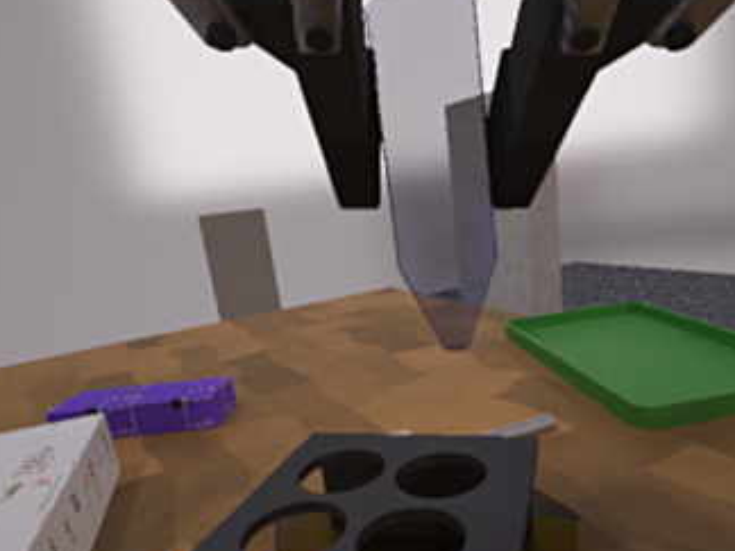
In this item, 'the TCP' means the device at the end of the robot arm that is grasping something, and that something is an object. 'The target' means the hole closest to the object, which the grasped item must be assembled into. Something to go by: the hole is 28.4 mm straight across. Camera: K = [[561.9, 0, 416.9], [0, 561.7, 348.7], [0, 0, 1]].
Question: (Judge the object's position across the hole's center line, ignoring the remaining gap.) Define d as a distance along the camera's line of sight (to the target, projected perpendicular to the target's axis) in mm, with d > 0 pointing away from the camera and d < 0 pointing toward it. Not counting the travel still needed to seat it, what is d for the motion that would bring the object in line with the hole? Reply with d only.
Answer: 5.9

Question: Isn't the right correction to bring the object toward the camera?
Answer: No

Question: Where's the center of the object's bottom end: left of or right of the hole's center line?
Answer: right

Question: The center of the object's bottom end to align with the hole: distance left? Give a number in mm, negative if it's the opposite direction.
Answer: 8.4

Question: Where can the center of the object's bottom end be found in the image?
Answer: [457, 349]

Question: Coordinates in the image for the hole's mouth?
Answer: [440, 473]

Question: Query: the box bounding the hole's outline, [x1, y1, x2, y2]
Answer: [394, 452, 487, 498]

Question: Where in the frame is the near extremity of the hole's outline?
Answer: [442, 498]

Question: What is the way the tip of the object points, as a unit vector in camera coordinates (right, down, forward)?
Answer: [0.12, 0.96, 0.24]

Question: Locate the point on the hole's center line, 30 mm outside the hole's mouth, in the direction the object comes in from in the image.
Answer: [430, 381]

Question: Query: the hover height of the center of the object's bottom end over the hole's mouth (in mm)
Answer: 40.6 mm

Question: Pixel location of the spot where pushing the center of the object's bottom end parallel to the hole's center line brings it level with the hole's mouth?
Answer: [469, 480]

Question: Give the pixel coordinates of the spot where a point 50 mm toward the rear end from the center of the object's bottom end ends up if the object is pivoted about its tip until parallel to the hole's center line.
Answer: [438, 157]

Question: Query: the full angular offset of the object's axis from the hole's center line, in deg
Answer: 2.1 deg
